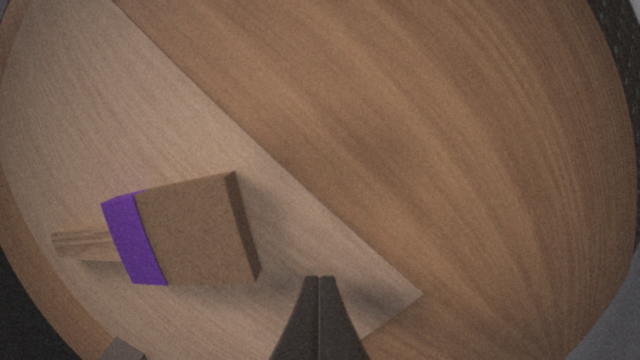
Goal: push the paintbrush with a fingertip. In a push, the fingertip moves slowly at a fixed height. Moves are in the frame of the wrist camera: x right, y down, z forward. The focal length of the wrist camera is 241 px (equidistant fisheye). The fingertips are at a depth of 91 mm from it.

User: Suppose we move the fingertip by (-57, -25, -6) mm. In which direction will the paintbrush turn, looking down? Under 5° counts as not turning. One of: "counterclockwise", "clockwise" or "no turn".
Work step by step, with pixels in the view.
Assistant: The push goes from (319, 285) to (178, 222).
In the view, it goes mostly left.
The center of mass is at (129, 239).
The push's line passes above the center of mass.
Pushing left, above the center of mass, turns it counterclockwise.
Answer: counterclockwise

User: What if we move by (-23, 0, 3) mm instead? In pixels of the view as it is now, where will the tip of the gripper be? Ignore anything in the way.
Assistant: (266, 281)

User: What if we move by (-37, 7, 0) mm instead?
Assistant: (233, 295)
